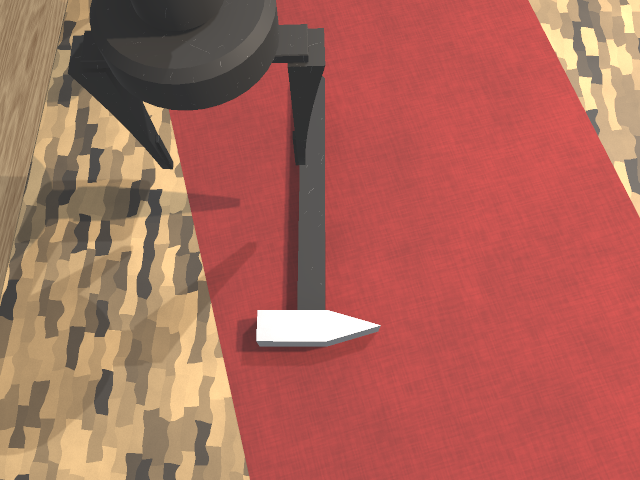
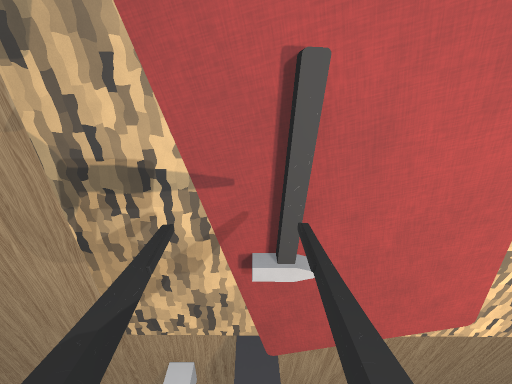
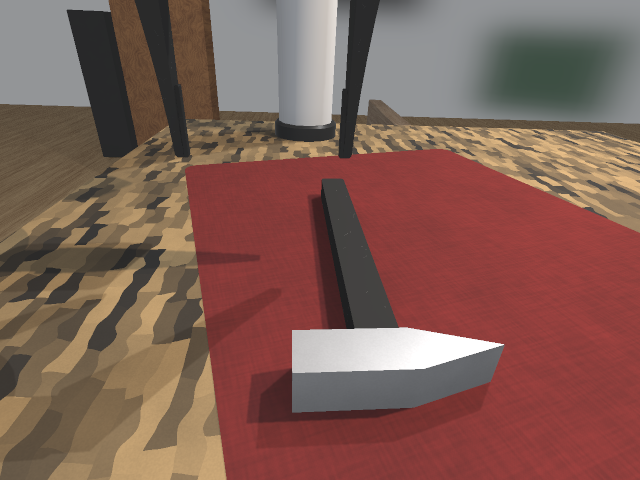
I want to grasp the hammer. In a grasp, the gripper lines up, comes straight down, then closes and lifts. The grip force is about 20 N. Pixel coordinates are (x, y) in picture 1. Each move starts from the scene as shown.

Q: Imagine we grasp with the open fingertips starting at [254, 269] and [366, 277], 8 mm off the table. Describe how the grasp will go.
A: It's held firmly, and lifts cleanly.

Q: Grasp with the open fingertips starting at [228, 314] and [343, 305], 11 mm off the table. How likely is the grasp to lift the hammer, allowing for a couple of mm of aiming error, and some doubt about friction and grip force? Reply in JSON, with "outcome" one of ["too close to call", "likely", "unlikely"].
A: {"outcome": "likely"}

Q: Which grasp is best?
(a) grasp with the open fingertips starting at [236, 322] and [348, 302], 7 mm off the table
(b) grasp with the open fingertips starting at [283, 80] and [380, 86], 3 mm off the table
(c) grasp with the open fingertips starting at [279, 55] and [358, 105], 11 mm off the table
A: (a)

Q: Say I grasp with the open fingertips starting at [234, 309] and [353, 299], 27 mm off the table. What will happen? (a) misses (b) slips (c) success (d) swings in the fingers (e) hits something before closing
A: a

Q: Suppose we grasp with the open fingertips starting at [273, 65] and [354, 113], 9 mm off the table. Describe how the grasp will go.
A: It swings in the fingers, since they grip too far from its center of mass.

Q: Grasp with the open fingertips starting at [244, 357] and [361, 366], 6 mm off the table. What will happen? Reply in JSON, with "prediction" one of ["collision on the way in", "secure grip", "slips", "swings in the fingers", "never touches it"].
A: {"prediction": "never touches it"}
